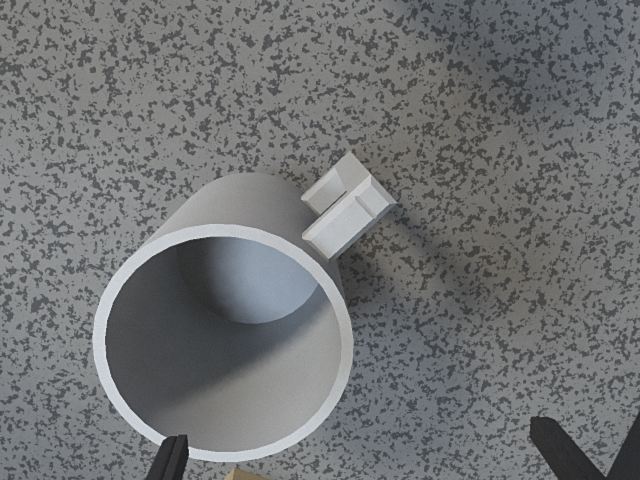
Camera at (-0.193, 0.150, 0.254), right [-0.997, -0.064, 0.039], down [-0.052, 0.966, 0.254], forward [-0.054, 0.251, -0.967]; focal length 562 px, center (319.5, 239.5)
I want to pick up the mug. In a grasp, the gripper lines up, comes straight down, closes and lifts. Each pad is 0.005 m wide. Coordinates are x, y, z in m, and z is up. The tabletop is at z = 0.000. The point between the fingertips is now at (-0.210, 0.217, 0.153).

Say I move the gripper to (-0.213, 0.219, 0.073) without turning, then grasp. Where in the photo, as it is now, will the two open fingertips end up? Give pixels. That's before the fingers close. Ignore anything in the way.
(241, 308) and (444, 299)

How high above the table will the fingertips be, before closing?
0.073 m

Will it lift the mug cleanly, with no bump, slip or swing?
Yes

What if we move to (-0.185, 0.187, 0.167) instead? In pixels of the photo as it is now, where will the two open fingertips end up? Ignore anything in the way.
(19, 335) and (446, 315)

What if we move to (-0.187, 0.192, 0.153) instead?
(67, 327) and (433, 310)
